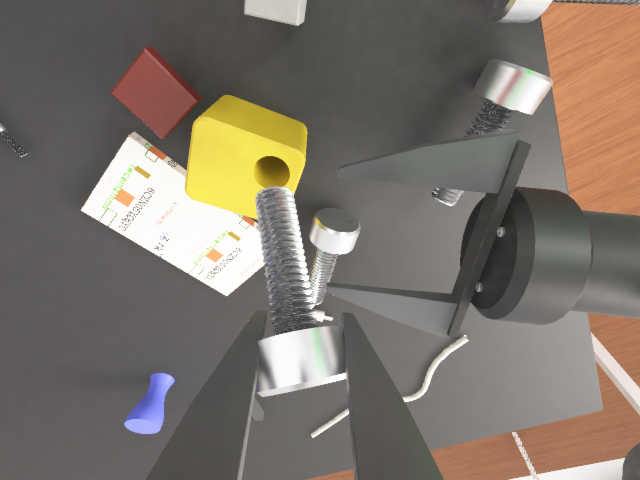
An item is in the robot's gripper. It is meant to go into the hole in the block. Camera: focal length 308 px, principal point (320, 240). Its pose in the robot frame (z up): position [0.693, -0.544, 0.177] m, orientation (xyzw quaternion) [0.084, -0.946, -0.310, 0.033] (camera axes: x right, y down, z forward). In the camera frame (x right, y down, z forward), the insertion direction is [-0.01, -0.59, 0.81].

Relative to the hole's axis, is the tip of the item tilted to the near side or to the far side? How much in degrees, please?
26° to the near side
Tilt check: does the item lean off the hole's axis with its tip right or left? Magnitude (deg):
19° left
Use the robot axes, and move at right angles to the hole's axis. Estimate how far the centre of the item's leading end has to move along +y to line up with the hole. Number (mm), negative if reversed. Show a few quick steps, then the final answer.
Move right ≈ -4.2 mm, along [-0.99, 0.13, 0.00]
Move to the far side ≈ 0.7 mm, along [0.13, 0.99, 0.00]
y: -4.2 × 0.13 + 0.7 × 0.99 = 0.1 mm
Final answer: 0.1
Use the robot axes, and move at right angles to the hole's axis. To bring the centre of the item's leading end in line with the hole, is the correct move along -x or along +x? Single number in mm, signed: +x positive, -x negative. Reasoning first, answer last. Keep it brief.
Move right ≈ -4.2 mm, along [-0.99, 0.13, 0.00]
Move to the far side ≈ 0.7 mm, along [0.13, 0.99, 0.00]
x: -4.2 × -0.99 + 0.7 × 0.13 = 4.2 mm
Final answer: 4.2
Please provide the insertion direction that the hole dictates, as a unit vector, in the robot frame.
[0.00, 0.00, -1.00]
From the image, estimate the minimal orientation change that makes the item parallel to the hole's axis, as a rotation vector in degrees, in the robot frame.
[27, 16, 0]
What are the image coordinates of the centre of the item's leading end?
(274, 196)
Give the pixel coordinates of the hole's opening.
(271, 173)
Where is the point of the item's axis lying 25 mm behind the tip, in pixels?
(281, 240)
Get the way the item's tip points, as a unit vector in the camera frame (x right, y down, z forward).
[-0.20, -0.90, 0.39]
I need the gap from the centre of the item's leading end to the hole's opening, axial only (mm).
26.3
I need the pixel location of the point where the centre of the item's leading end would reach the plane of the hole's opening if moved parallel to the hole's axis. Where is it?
(279, 174)
